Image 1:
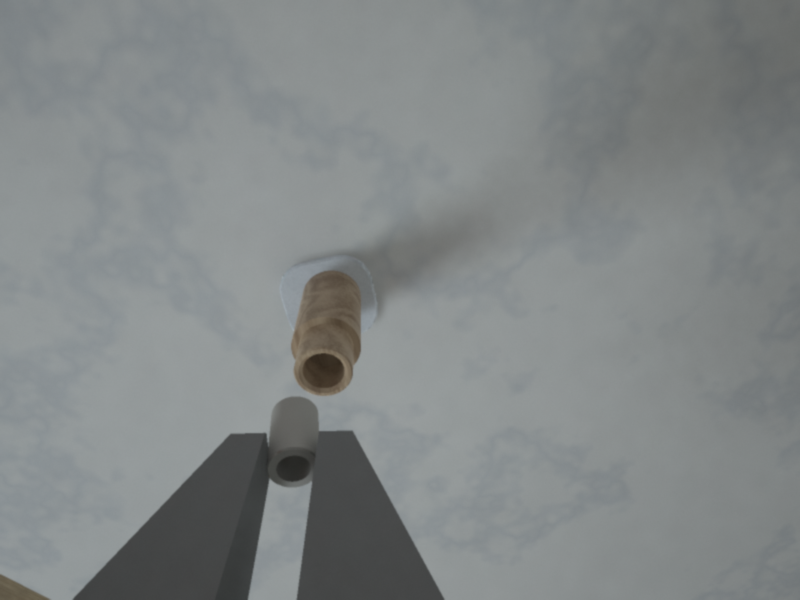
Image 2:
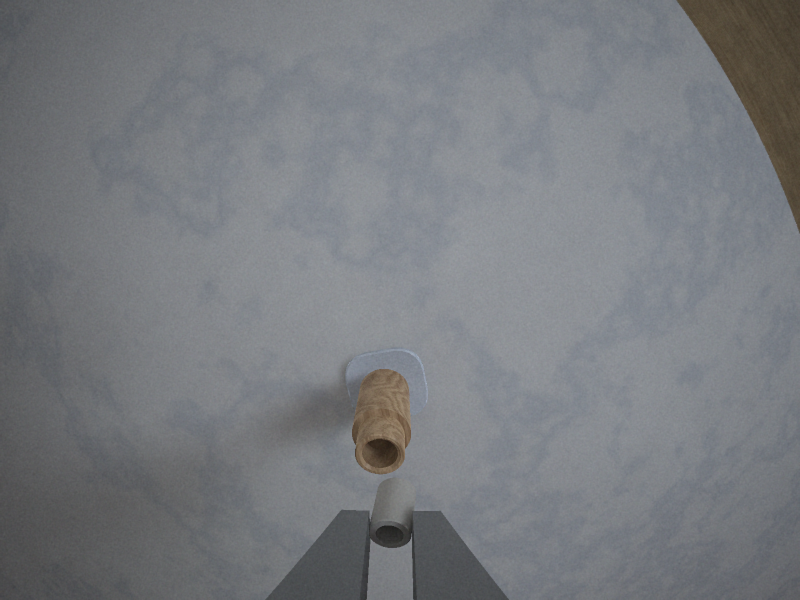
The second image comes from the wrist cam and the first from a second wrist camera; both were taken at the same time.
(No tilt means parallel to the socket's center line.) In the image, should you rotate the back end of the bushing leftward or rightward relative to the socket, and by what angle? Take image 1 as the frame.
Leftward, 5°
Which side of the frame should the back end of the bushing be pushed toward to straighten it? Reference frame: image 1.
Left
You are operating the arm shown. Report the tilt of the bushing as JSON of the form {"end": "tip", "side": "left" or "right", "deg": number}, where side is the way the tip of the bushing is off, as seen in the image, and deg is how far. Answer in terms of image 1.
{"end": "tip", "side": "left", "deg": 5}
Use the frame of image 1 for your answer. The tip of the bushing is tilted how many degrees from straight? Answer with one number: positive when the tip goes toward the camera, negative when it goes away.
-2°
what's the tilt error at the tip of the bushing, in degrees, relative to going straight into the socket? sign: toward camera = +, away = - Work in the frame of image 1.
-2°
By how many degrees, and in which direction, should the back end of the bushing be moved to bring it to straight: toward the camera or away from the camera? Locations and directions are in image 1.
2°, away from the camera
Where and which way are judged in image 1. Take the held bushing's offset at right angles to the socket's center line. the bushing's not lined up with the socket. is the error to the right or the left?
to the left
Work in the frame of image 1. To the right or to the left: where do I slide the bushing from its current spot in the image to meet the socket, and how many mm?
To the right, 5.0 mm
